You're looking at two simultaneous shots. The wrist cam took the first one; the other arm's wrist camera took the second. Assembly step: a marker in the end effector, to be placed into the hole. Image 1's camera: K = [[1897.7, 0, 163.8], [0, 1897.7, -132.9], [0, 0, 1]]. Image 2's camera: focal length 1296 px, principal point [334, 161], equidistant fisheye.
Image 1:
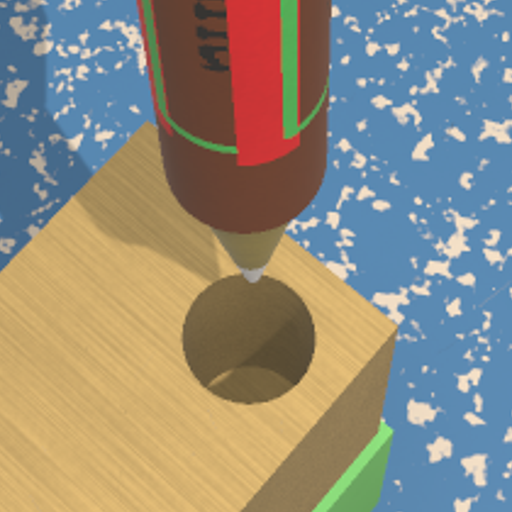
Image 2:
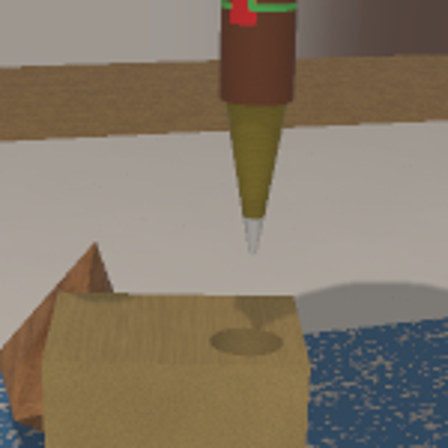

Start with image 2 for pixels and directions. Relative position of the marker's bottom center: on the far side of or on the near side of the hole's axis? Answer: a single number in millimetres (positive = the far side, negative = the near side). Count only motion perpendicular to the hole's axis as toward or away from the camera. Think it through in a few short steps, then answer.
Image 2: bottom at [252, 253], hole at [246, 341]
Image 1: bottom at [252, 275], hole at [248, 337]
Let g be the gap along the axis, d the offset away from image 2's camera, and s the offset to the right in image 2
s ≈ 0.8 mm
In image 2 it looks 21.7 mm out along the axis: 0.92 g + 0.39 d = 21.7
In image 1 it looks 0.7 mm across the axis (right is positive): -0.7 d + 0.72 s = 0.7
Solving: g = 23.7 mm, d = -0.2 mm
So: -0.2
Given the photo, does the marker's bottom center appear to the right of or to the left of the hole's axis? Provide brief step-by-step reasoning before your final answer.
Bottom at [252, 253], hole at [246, 341]
Gap along the axis ≈ 23.7 mm
Pushed straight in, it lands at [249, 342]
Its miss has a component of 3.1 px right
Scale that way ≈ 3.95 px/mm
Offset = 3.1 / 3.95 = 0.8 mm
So: right
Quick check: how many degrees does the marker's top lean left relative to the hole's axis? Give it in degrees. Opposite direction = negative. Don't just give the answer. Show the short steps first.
Bottom at [252, 253]
50 mm back along its center line: [257, 53]
If it were straight, that would be at [261, 54]
The difference has a component of 3.4 px left
At about 4.21 px/mm, that's 3.4 / 4.21 = 0.8 mm
Its top leans asin(0.8 / 50) = 1° that way, so its bottom points right
So: 1
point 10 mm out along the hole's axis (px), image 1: [248, 313]
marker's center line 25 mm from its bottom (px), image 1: [247, 203]
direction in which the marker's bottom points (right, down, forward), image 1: [0.06, 0.52, 0.85]
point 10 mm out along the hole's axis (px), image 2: [247, 305]
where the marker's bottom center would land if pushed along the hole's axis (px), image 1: [253, 334]
